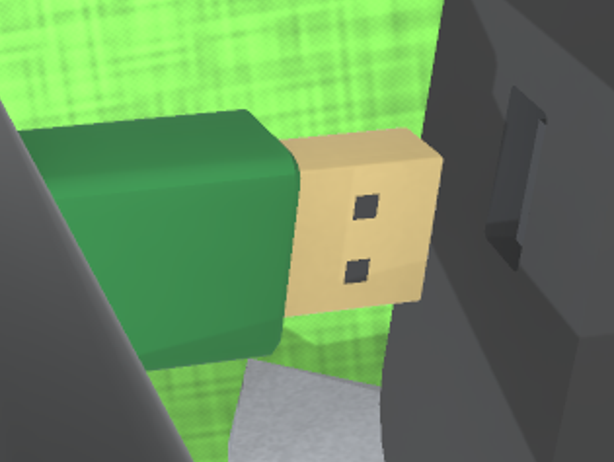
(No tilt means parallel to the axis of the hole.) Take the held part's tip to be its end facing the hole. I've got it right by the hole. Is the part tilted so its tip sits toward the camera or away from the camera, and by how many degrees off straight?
Tip away from the camera, 9.4°
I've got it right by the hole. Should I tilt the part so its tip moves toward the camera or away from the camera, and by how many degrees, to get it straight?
Tip toward the camera, 9.4°
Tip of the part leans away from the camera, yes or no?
Yes
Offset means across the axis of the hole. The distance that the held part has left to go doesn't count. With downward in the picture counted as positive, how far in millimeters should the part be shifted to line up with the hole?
-2.7 mm
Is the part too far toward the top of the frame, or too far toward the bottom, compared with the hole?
Too far toward the bottom
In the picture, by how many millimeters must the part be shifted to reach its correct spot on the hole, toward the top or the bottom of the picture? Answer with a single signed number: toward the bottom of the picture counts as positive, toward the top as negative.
-2.7 mm
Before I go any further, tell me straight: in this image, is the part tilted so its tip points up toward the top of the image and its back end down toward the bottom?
Yes
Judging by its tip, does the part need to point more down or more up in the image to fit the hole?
down
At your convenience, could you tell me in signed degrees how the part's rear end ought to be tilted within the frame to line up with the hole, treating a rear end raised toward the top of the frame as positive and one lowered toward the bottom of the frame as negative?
+7.3°
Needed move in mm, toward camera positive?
3.2 mm
